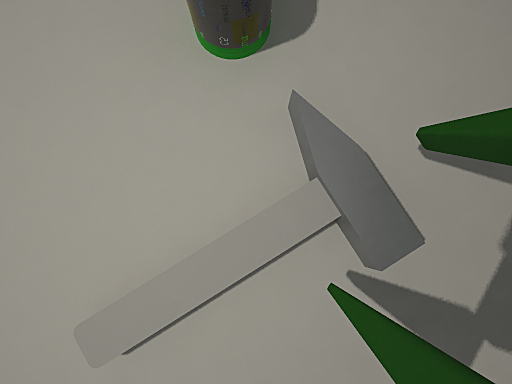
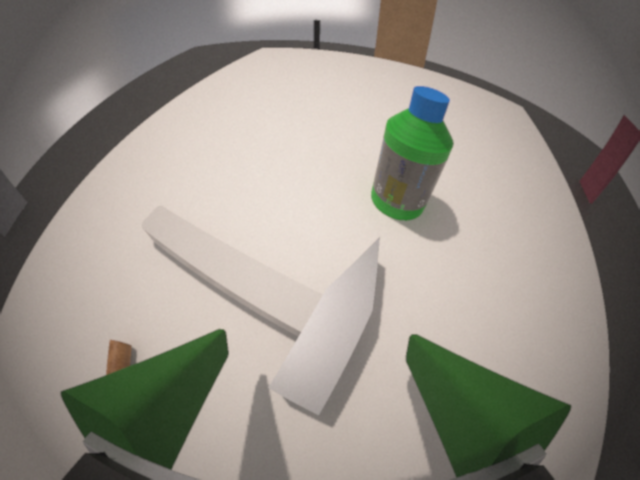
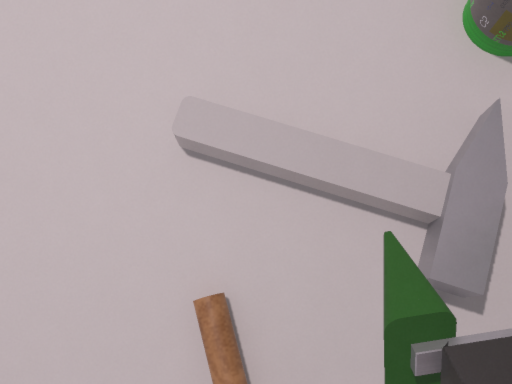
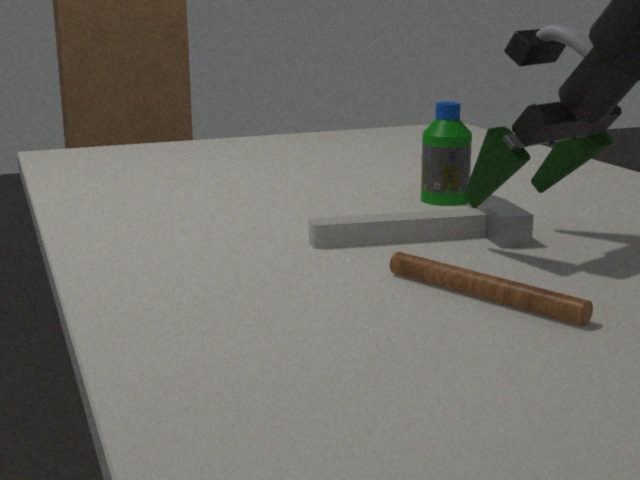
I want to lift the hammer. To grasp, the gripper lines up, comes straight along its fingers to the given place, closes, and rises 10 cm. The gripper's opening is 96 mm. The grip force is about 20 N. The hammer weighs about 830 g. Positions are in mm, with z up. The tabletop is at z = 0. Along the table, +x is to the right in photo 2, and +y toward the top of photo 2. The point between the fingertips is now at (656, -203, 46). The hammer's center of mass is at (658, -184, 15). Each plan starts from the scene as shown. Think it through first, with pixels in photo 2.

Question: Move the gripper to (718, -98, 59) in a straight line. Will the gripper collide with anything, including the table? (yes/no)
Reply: Path of the gripper's tip: (317, 349) to (405, 185)
Height above the table: 46 mm to 59 mm
Nothing is in the way.
Answer: no

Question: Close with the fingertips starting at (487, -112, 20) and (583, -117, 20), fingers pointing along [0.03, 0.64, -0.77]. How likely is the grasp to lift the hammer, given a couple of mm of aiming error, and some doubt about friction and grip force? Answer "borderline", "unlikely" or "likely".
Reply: Open fingertips: (136, 233) and (225, 237)
Their height above the table: 20 mm
Way in: a finger hits the hammer at (223, 251).
Answer: unlikely
